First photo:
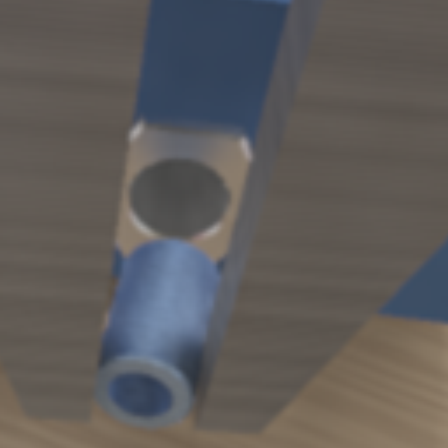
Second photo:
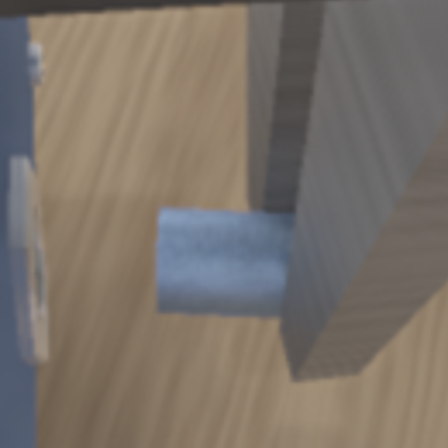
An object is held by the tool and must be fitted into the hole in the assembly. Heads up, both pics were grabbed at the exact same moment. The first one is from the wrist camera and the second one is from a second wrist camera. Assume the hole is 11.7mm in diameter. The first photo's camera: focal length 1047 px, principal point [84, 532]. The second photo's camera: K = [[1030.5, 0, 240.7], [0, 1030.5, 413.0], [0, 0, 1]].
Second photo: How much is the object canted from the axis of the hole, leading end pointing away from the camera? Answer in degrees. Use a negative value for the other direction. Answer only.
5

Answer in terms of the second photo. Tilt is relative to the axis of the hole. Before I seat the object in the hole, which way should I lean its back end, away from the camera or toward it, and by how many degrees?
Away from the camera, by 5 degrees.

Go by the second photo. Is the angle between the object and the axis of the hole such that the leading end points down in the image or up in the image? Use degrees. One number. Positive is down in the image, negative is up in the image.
-5

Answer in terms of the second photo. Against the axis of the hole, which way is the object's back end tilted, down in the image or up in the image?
down
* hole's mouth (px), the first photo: [178, 201]
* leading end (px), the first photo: [171, 278]
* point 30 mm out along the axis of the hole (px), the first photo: [159, 404]
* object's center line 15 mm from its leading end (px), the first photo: [144, 379]
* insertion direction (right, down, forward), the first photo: [0.11, -0.85, 0.52]
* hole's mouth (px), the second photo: [39, 265]
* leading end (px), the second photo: [159, 260]
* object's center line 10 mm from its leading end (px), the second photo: [254, 265]
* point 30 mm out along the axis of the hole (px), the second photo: [325, 254]
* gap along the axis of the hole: 12.3 mm
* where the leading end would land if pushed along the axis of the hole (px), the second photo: [39, 265]
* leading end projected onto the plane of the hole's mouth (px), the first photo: [178, 201]
